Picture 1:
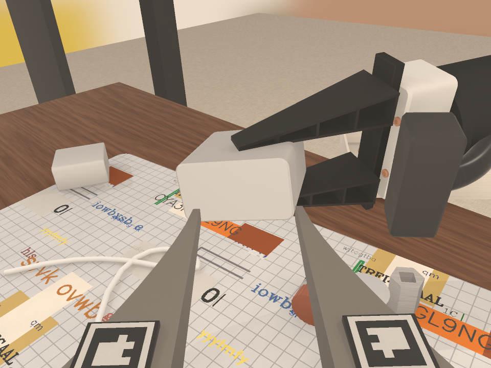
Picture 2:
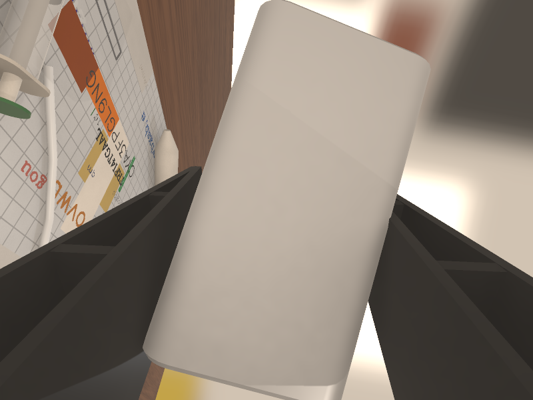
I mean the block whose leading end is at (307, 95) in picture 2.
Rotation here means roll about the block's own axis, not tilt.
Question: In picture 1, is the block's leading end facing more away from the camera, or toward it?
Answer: Toward

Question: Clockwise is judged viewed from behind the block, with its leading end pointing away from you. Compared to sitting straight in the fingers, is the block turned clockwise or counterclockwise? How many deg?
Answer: Clockwise, 10°

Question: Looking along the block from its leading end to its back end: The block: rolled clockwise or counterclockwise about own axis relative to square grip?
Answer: Counterclockwise

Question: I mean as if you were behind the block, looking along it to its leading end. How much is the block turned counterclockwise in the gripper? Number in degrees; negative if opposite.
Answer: -10
